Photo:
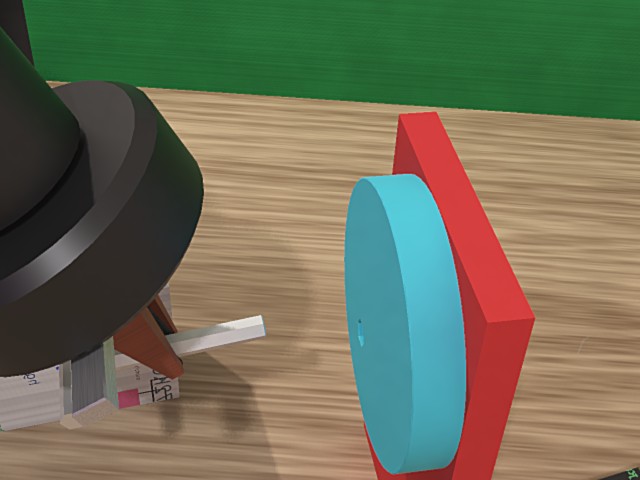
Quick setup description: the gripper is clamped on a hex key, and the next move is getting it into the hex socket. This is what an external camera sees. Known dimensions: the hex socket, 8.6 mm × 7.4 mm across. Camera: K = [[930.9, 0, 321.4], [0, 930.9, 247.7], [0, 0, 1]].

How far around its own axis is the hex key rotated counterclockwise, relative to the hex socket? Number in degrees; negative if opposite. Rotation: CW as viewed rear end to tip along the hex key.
1
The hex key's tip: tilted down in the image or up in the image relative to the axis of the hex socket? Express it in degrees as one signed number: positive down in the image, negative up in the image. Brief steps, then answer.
Tip at (264, 326)
50 mm back along its center line: (108, 360)
If it were straight, that would be at (104, 342)
The difference has a component of 18.1 px down in the image
At about 3.22 px/mm, that's 18.1 / 3.22 = 5.6 mm
Its rear end leans asin(5.6 / 50) = 6° that way, so its tip points up in the image
Answer: -6
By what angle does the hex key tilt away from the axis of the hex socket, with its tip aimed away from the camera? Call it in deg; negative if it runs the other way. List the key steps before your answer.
If it were straight, the hex key would be seen about 85° from end-on
It's seen about 87° from end-on
Its rear end leans 87 - 85 = 2° away from the camera, so its tip points toward the camera
Answer: -2
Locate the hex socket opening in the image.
(360, 332)
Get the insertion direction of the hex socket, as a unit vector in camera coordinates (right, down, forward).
[0.98, -0.08, 0.16]
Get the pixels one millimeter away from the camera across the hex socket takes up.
0.6
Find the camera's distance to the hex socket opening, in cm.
30.2 cm
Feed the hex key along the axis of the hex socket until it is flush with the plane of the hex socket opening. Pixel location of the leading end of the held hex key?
(358, 317)
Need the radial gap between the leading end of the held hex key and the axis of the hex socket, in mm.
5.2
